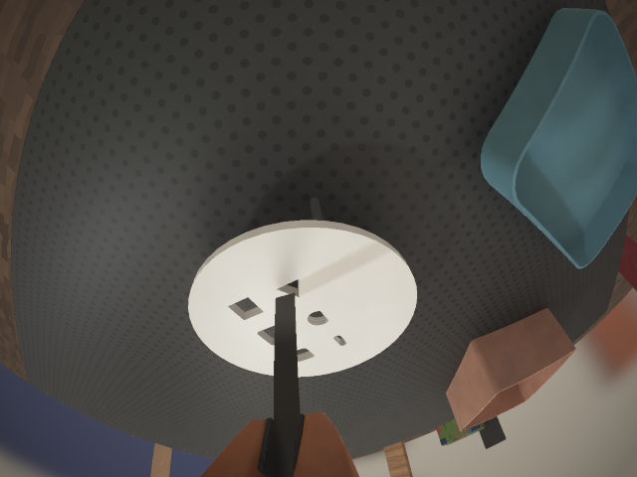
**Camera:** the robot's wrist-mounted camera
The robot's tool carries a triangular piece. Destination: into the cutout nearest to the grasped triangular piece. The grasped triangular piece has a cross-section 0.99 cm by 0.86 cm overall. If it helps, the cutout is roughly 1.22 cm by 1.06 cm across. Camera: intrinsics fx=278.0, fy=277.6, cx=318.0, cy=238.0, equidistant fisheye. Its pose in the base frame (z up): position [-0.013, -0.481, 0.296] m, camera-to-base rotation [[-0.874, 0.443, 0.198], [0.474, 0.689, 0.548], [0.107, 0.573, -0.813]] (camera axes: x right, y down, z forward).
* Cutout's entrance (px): (291, 288)
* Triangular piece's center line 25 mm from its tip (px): (287, 342)
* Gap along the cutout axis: 4.0 mm
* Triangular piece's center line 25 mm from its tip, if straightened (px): (289, 342)
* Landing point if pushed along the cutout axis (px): (287, 292)
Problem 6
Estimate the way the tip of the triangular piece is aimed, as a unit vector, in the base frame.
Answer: [-0.03, 0.00, -1.00]
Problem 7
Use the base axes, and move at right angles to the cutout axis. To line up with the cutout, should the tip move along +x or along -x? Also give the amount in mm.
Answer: 3.2 mm -x
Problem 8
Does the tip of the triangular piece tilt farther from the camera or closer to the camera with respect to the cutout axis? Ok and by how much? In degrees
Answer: 1° closer
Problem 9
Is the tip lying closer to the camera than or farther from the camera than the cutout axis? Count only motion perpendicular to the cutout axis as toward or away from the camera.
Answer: Farther
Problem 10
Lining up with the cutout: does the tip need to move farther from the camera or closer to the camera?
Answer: Closer
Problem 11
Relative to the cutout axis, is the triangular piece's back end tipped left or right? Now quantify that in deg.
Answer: 1° left
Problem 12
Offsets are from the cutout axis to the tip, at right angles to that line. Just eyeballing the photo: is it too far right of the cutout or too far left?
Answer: It's too far left.
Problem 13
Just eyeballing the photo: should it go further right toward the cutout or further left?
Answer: It should go further right.
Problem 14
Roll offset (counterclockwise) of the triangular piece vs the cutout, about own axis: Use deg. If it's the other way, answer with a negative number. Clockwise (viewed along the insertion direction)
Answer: -10
